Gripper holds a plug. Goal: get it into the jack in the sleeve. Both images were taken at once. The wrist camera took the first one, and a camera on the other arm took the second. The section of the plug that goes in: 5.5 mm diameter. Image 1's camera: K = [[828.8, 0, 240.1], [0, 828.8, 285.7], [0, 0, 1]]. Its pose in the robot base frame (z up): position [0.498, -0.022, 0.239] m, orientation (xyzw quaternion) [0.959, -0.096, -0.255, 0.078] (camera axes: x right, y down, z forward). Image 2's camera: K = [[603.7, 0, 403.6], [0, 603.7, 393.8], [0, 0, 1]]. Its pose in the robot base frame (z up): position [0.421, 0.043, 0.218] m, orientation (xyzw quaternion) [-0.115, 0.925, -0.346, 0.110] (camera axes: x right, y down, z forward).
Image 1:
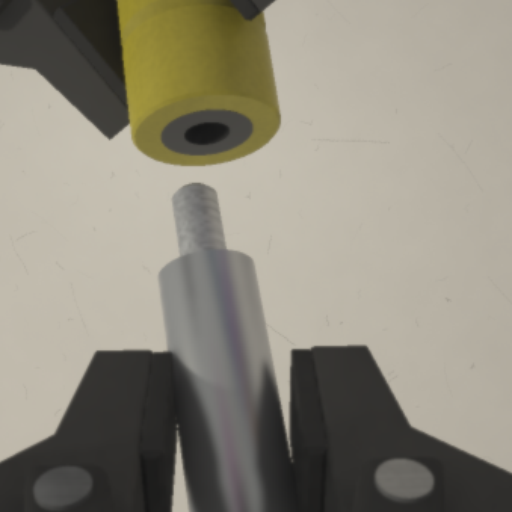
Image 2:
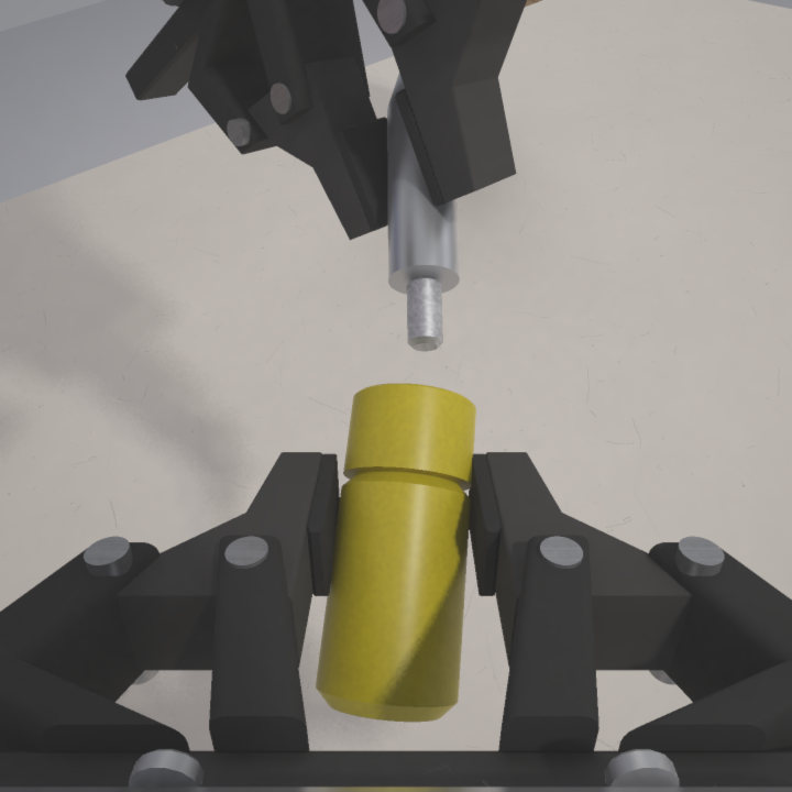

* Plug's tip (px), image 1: (193, 191)
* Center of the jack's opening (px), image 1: (207, 133)
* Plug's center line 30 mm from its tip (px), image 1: (232, 433)
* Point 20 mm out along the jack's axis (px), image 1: (227, 284)
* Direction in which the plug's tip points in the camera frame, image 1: [-0.16, -0.90, 0.42]
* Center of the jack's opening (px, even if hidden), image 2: (414, 403)
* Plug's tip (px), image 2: (425, 347)
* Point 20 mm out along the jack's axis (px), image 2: (425, 287)
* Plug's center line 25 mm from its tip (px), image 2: (422, 202)
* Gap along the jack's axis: 8.3 mm
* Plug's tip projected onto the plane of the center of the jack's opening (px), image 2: (420, 398)
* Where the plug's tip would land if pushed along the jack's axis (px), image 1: (185, 130)
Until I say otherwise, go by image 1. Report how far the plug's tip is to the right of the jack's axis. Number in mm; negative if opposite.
-2.6
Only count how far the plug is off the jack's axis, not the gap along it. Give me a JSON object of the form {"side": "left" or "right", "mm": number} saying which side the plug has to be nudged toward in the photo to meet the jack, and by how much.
{"side": "right", "mm": 2.6}
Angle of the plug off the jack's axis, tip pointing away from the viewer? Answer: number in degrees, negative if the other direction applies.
7.1
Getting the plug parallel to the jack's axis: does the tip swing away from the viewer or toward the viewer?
Toward
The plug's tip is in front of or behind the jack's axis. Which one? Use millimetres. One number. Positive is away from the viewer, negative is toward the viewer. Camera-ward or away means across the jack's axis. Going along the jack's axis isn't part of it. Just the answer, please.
-1.4
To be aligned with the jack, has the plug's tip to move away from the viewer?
Yes
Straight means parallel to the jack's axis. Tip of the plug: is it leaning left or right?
Left.
